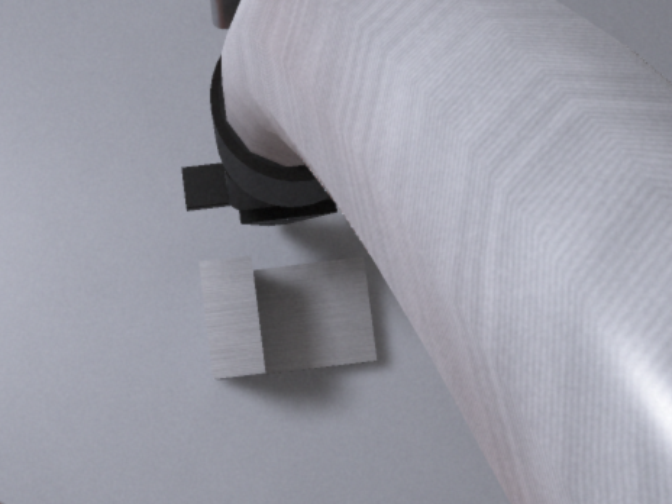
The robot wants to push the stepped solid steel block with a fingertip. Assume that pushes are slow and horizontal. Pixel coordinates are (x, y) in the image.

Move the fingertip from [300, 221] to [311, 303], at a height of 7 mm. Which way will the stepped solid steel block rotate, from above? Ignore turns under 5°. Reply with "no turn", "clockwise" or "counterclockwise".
clockwise
